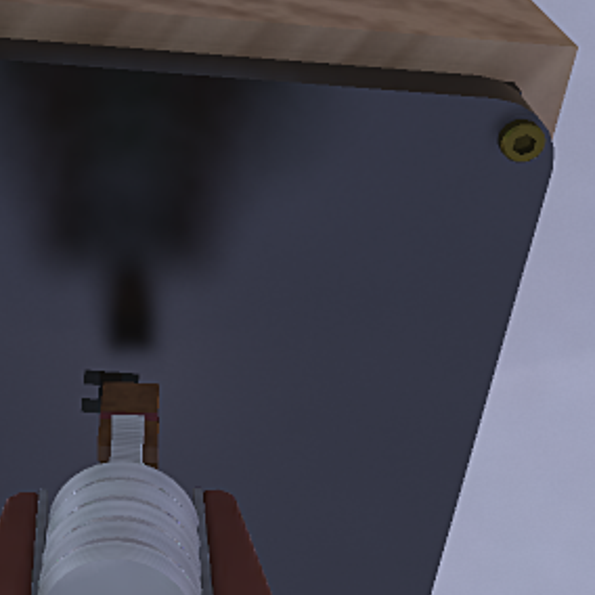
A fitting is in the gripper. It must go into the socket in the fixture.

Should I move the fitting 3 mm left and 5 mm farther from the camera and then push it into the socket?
No. Swing the fitting's tail end 2° right and 6° farther from the camera, pivoting on its tip. Twist it 5° clockwise, as seen from its tail end. Then make that move, and push it straight in.
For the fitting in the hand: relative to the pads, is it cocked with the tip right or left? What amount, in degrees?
right, 3°
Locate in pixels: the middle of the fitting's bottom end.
[131, 405]
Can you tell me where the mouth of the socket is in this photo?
[109, 393]
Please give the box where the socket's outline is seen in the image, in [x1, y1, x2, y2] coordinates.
[81, 369, 138, 415]
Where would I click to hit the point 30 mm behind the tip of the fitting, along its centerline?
[120, 585]
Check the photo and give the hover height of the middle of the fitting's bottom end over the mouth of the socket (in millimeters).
7 mm
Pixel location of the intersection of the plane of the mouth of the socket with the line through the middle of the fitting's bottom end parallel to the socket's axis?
[131, 368]
